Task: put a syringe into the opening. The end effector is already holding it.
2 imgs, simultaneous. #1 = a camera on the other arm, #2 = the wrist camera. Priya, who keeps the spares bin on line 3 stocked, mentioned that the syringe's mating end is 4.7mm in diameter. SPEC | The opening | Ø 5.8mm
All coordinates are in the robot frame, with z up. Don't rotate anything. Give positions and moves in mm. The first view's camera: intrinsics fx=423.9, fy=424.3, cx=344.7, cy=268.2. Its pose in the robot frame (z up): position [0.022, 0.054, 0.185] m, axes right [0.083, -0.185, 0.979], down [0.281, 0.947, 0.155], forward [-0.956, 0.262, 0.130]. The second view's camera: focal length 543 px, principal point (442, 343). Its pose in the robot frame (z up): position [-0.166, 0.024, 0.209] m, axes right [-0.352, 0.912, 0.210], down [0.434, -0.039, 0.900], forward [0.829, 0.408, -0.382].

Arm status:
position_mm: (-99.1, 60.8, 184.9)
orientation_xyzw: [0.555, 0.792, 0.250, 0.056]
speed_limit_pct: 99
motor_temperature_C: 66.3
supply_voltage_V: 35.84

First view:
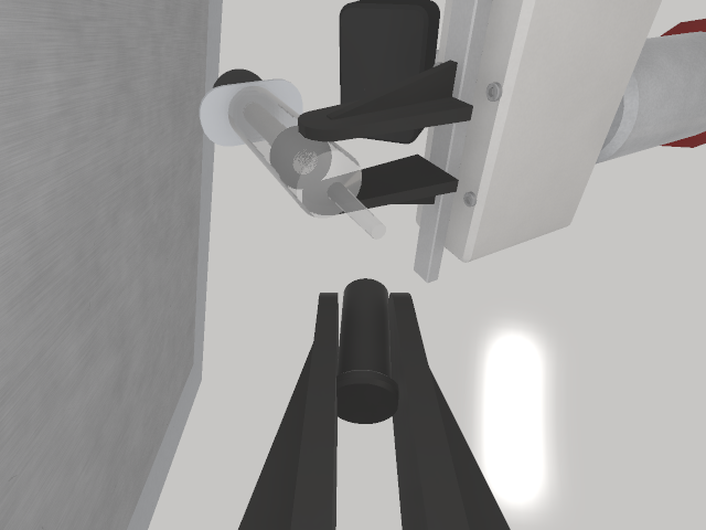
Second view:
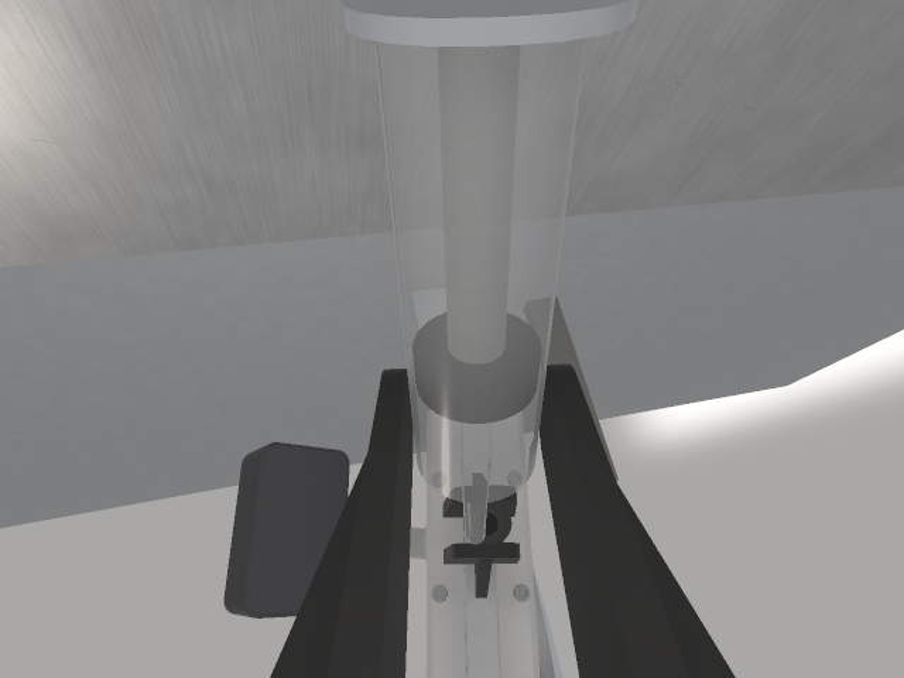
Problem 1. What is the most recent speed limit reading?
99%
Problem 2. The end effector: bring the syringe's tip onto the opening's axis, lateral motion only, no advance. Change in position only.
(-1.9, 4.1, -1.6)
